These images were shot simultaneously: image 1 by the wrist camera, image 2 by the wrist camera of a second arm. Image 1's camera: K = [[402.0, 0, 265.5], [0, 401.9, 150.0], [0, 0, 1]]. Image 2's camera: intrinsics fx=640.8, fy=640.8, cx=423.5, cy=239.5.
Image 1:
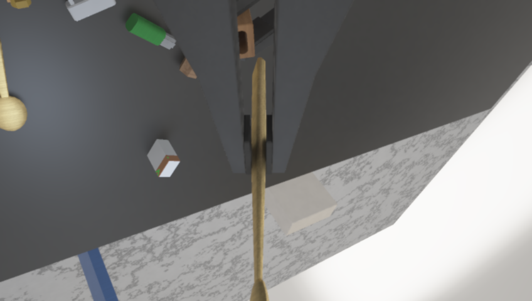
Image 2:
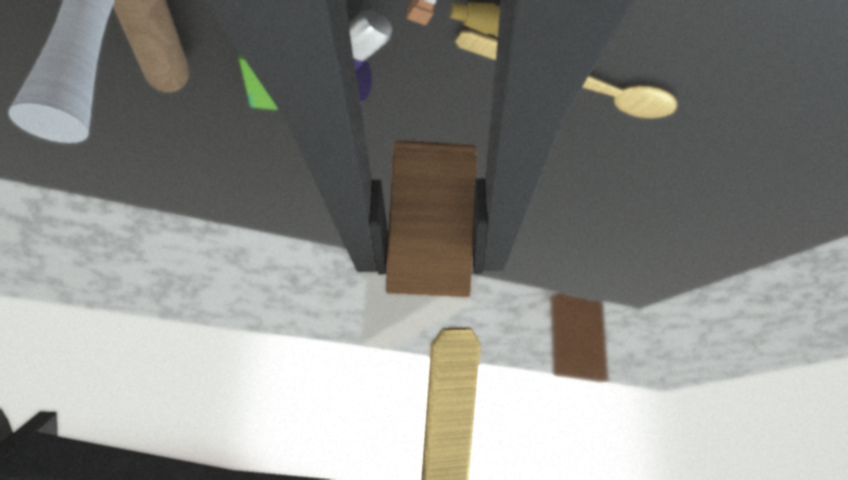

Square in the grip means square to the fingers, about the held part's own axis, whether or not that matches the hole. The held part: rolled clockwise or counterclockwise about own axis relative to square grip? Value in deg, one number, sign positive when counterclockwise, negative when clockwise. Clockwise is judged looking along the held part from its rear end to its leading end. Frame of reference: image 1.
-14
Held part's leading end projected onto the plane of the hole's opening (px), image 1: [256, 52]
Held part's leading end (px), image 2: [457, 328]
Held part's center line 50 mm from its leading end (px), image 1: [258, 146]
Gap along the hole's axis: 7.8 mm

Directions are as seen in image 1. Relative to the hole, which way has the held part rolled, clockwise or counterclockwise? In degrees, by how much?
Clockwise, 16°
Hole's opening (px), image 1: [241, 42]
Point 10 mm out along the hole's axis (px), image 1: [244, 57]
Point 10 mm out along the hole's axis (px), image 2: [424, 332]

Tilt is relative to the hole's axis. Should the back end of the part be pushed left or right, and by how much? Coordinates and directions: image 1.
Right, 9°
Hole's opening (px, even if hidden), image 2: [426, 294]
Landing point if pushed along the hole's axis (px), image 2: [458, 297]

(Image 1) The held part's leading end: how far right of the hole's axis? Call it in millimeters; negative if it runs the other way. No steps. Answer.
6.0

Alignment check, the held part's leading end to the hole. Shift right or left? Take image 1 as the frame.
Left

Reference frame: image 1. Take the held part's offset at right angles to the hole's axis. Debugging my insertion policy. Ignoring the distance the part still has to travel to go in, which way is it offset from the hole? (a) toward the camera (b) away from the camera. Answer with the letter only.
b

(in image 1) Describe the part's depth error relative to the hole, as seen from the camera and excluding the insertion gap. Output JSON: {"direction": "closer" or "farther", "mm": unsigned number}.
{"direction": "farther", "mm": 8.2}
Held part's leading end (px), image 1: [258, 63]
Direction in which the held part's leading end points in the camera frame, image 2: [0.07, -0.99, -0.14]

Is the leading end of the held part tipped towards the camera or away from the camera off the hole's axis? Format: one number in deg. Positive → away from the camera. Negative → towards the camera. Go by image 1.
1

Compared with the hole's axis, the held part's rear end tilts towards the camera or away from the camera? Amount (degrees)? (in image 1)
Towards, 1°

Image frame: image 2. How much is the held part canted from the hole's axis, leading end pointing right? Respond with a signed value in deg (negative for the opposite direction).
1
